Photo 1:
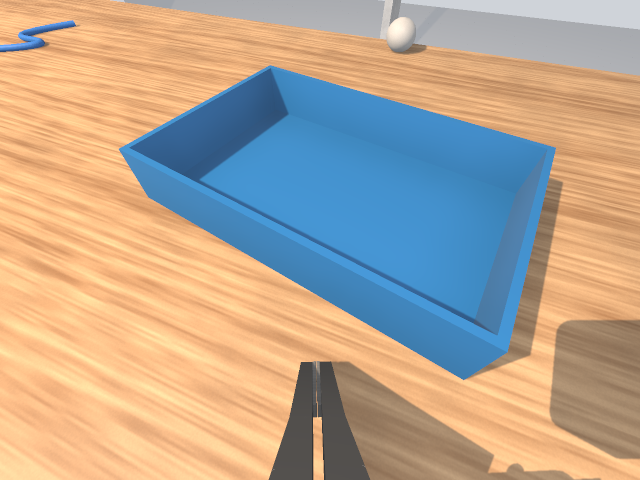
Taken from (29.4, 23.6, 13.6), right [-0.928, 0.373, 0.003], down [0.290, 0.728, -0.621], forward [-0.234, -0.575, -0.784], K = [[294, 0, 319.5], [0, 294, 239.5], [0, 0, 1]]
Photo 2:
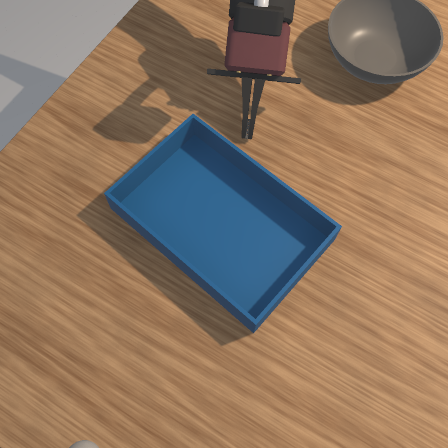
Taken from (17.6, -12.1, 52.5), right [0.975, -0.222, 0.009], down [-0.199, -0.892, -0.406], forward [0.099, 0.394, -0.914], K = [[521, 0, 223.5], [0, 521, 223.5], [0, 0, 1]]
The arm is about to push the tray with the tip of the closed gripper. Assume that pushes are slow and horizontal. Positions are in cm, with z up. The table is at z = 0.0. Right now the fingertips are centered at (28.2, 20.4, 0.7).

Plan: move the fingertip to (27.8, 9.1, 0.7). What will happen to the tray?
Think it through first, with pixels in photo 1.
The push goes from (316, 366) to (258, 193).
In photo 1, it goes mostly up.
The center of mass is at (336, 183). Projected to the push's height, it's at (336, 188).
The push's line passes left of the center of mass.
Pushing up, left of the center of mass, turns it clockwise.
Answer: It slides, and turns clockwise by about 20° (seen from above).
